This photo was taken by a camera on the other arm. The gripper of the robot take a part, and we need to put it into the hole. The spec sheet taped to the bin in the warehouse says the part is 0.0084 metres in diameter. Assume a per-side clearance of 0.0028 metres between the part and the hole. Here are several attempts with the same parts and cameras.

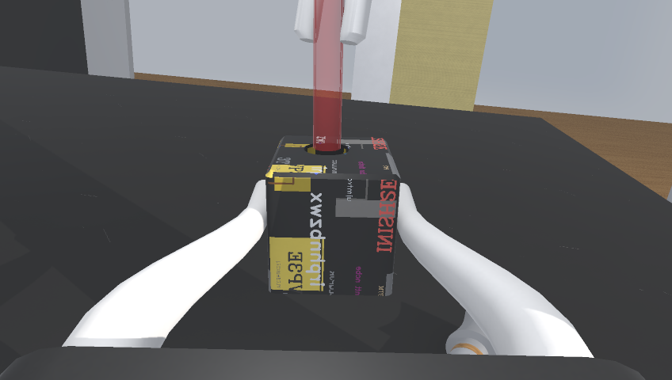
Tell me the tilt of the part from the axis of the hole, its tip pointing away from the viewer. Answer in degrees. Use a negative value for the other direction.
0
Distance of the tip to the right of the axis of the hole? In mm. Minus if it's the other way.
0
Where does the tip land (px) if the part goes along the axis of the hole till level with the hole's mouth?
(326, 148)

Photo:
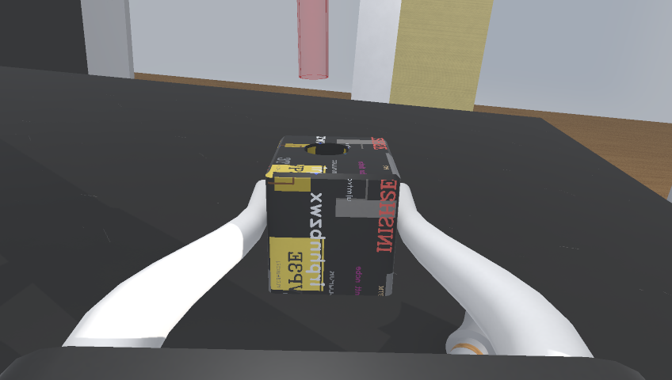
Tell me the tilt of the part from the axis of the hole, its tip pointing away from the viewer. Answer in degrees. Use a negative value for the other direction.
2
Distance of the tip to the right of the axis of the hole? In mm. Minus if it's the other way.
-4
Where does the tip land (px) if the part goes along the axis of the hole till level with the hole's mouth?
(313, 150)

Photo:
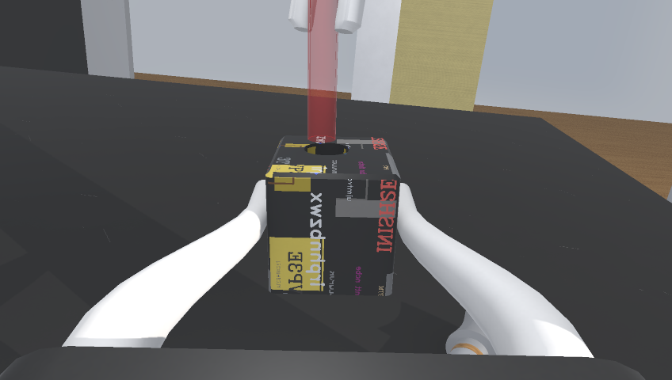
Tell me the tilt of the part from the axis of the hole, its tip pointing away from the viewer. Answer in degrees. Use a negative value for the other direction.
0
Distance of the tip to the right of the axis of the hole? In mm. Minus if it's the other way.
-1
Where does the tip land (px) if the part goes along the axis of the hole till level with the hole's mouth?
(321, 149)

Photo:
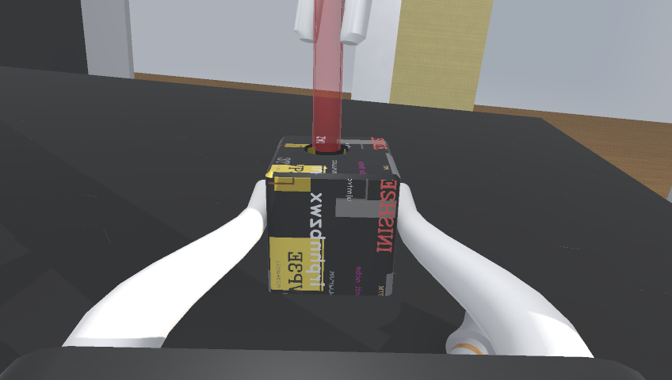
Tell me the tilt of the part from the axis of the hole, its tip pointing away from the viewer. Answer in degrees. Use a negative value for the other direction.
0
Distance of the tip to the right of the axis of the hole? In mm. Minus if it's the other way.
0
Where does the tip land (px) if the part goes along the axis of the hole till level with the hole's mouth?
(326, 148)

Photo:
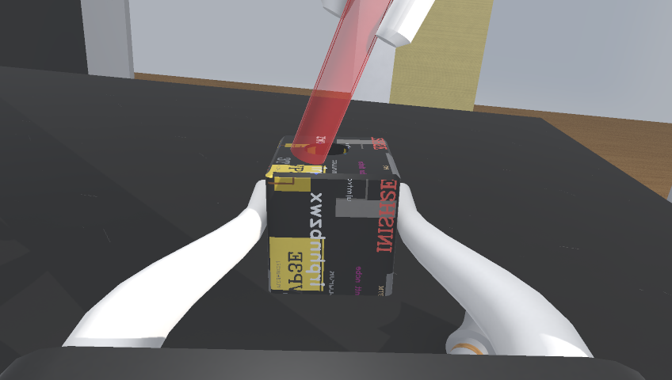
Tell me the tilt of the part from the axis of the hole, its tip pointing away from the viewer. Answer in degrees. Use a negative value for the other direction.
10
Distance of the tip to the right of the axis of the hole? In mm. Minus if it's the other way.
-5
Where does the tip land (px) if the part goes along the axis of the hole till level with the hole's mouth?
(307, 185)

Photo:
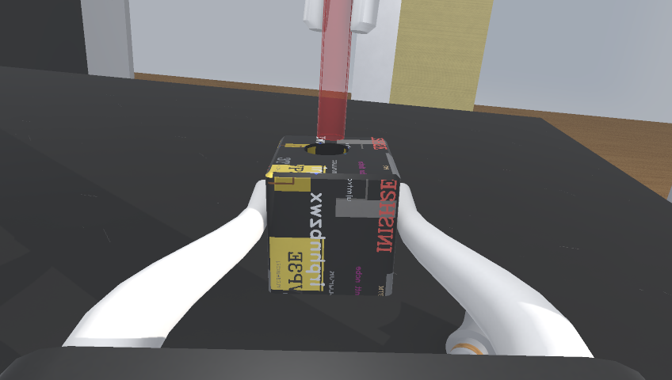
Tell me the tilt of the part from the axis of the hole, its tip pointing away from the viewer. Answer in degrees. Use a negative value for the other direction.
0
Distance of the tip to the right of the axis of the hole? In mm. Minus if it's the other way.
1
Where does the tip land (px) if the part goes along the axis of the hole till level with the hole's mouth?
(330, 146)

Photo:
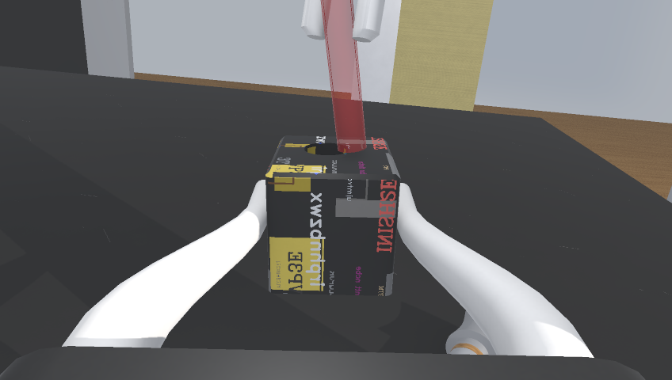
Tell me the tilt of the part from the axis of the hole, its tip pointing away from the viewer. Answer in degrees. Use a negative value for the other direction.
0
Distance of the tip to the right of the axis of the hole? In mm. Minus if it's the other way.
8
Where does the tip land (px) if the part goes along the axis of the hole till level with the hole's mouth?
(351, 153)

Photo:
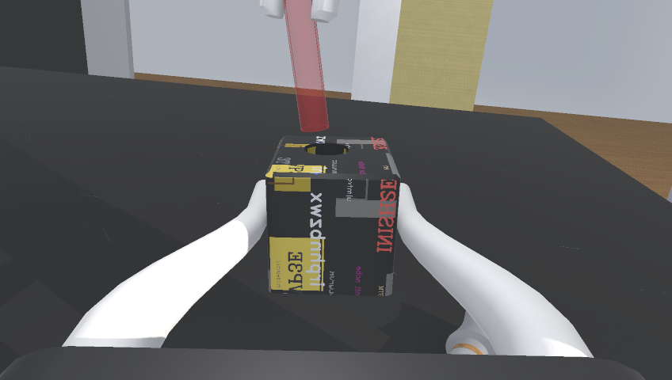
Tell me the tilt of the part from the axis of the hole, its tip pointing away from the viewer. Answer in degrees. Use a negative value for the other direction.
0
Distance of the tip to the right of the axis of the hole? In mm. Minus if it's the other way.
-4
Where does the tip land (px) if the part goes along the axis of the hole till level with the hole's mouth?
(314, 148)
